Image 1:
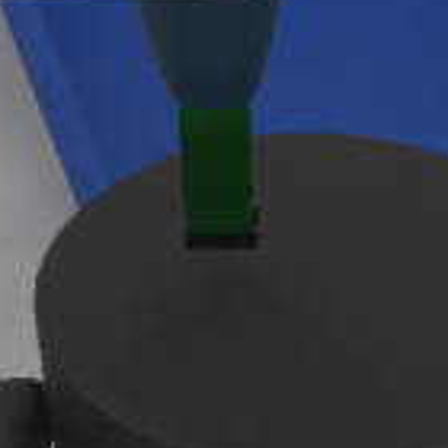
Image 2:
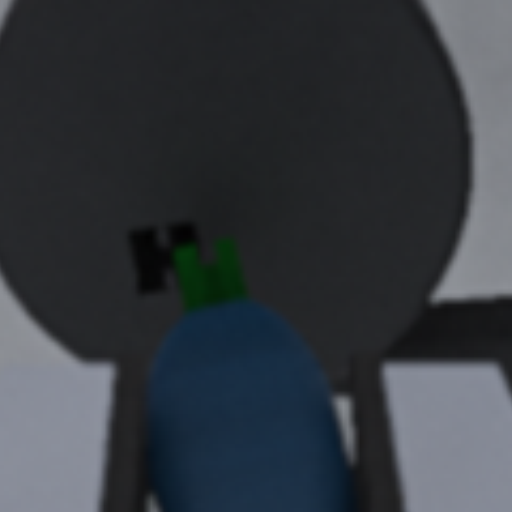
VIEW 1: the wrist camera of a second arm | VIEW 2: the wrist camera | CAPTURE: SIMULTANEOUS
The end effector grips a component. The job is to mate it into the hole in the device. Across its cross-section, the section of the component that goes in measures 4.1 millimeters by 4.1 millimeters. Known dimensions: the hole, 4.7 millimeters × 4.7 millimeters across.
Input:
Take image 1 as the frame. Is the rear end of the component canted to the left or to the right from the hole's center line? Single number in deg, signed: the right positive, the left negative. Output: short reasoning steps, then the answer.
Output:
Tip at [219, 213]
10 mm back along its center line: [213, 78]
If it were straight, that would be at [214, 70]
The difference has a component of 1.7 px to the left
At about 17.14 px/mm, that's 1.7 / 17.14 = 0.1 mm
Its rear end leans asin(0.1 / 10) = 1° that way, so its tip points to the right
So: -1
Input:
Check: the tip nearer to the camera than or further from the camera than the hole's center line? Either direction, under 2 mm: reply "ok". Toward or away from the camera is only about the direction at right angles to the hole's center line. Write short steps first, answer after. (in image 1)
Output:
Image 1: tip at [219, 213], hole at [221, 227]
Image 2: tip at [210, 271], hole at [167, 259]
Let g be the gap along the axis, d the offset away from image 1's camera, and s the offset to the right in image 1
s ≈ -0.1 mm
In image 1 it looks 0.9 mm out along the axis: 0.83 g + 0.56 d = 0.9
In image 2 it looks 2.9 mm across the axis (right is positive): -0.95 d - 0.3 s = 2.9
Solving: g = 3.1 mm, d = -3.0 mm
So: Nearer
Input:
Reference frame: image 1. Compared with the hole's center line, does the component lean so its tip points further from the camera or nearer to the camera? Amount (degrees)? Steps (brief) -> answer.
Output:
Tip at [219, 213]
10 mm back along its center line: [213, 78]
If it were straight, that would be at [214, 70]
The difference has a component of 7.6 px nearer to the camera
At about 8.54 px/mm, that's 7.6 / 8.54 = 0.9 mm
Its rear end leans asin(0.9 / 10) = 5° that way, so its tip points further from the camera
So: Further, 5°
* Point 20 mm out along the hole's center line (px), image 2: [158, 418]
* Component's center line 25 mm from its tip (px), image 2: [253, 489]
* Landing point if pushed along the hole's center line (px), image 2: [210, 250]
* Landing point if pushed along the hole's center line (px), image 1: [221, 254]
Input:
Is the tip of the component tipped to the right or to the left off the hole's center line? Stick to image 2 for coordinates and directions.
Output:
Left
